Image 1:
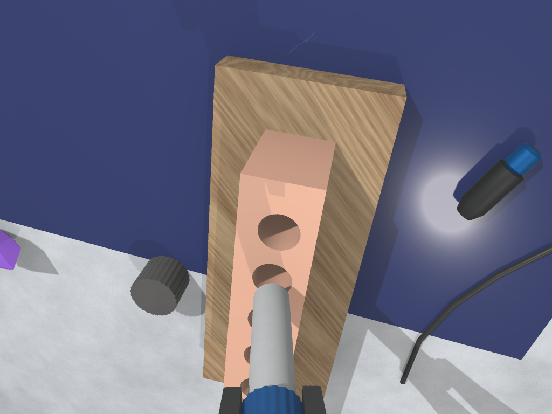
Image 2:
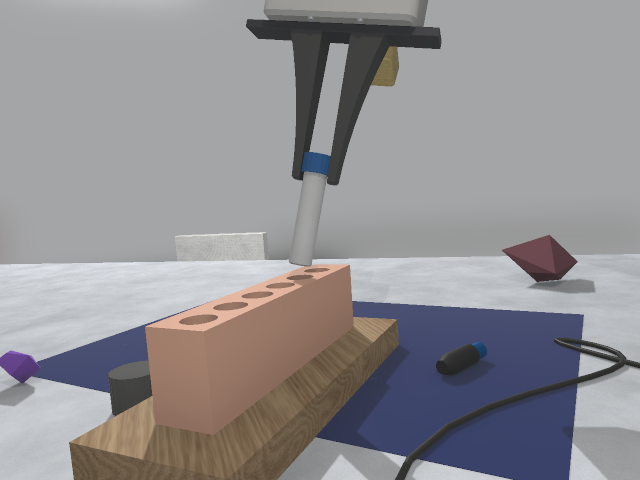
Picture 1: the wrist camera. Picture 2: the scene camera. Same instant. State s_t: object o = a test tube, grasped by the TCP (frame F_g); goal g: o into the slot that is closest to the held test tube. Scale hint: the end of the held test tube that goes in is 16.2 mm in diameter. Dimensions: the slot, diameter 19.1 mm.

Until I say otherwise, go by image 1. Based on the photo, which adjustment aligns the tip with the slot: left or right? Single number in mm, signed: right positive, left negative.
-1.9
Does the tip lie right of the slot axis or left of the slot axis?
Right
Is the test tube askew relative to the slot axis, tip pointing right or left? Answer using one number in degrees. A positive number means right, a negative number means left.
-9
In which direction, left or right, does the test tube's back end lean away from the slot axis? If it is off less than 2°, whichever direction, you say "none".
Right
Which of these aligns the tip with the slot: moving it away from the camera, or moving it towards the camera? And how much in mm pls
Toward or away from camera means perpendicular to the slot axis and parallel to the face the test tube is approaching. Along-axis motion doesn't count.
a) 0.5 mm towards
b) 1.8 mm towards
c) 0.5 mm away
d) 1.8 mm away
b
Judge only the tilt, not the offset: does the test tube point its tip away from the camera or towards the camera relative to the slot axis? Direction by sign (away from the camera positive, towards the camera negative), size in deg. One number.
11
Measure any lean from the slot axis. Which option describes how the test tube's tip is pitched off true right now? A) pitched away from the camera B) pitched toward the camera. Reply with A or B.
A
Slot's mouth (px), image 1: (272, 280)
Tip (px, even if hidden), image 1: (271, 297)
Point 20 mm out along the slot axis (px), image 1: (263, 310)
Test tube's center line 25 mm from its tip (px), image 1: (271, 332)
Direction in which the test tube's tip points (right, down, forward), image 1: [-0.01, -0.38, 0.93]
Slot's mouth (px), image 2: (299, 277)
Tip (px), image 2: (299, 264)
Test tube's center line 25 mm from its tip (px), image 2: (306, 229)
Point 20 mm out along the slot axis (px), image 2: (297, 249)
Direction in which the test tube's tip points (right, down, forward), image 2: [-0.17, 0.98, 0.02]
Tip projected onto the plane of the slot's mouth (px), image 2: (300, 277)
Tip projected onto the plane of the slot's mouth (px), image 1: (275, 284)
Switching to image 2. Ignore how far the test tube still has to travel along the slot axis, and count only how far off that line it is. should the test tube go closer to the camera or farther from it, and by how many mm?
farther from the camera, 2.5 mm
